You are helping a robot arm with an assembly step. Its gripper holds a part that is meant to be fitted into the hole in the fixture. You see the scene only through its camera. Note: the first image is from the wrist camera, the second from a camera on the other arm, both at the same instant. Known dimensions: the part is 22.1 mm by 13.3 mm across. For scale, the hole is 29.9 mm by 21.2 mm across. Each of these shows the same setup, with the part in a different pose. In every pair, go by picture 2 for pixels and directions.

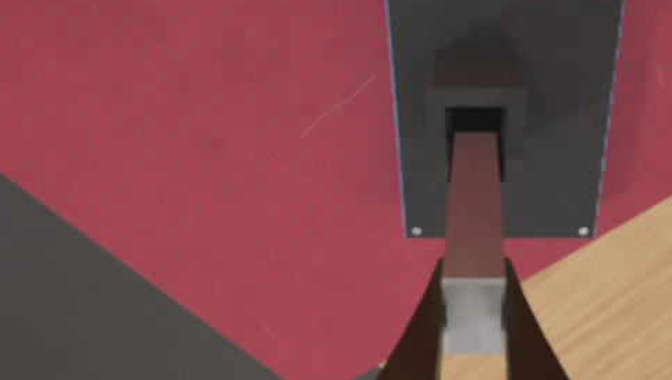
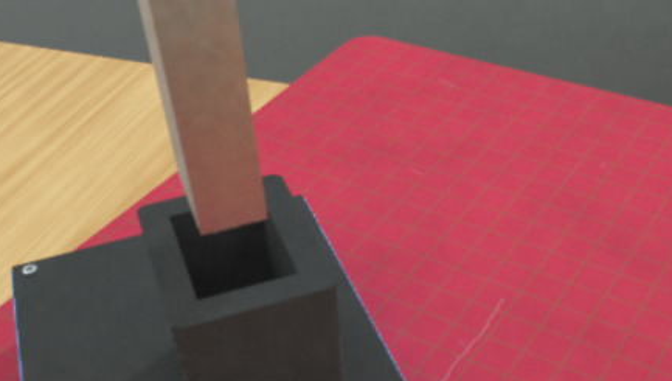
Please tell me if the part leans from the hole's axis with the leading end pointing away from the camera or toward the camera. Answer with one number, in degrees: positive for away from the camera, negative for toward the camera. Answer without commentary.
0
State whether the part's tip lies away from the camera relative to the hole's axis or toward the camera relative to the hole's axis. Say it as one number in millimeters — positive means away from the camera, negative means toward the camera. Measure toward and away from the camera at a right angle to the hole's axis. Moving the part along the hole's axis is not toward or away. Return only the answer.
0.0
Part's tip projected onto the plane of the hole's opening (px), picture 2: (230, 243)
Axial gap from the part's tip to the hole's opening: 11.4 mm

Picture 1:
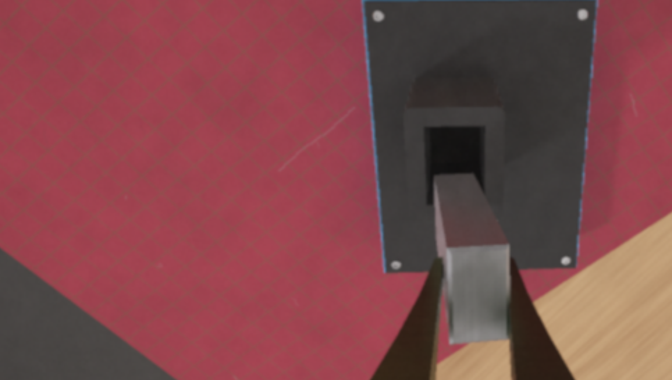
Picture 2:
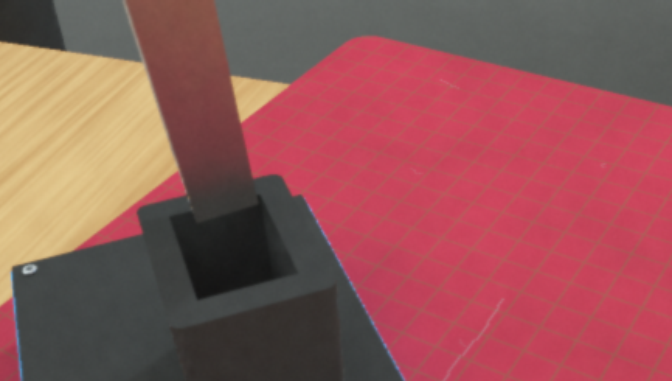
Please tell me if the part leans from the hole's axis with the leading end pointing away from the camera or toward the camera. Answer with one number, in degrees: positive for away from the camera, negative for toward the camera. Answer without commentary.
11
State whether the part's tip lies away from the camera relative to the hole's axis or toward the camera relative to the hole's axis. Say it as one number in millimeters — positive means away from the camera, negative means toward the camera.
10.6
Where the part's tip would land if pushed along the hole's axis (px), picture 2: (221, 215)
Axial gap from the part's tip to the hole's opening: 9.2 mm

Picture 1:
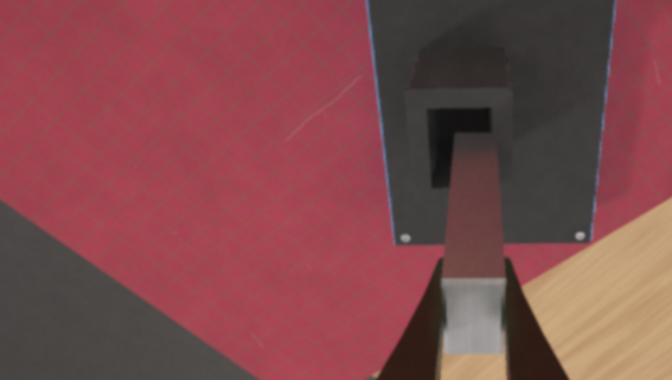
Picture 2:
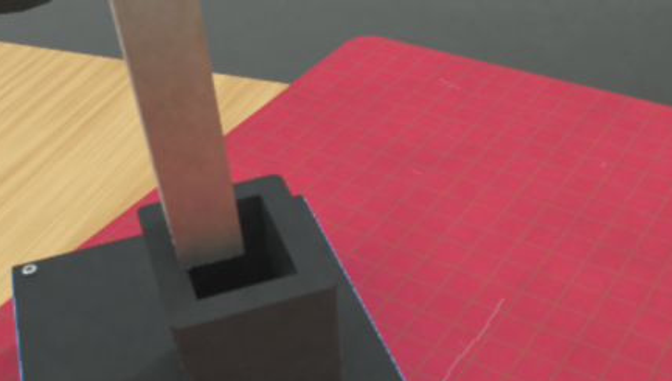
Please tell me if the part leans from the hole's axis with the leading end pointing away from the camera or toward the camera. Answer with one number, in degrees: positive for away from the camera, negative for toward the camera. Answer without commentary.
0
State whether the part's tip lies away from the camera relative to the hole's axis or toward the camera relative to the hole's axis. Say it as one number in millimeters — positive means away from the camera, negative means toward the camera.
3.5
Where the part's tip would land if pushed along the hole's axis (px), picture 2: (204, 238)
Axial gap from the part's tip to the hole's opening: 1.3 mm
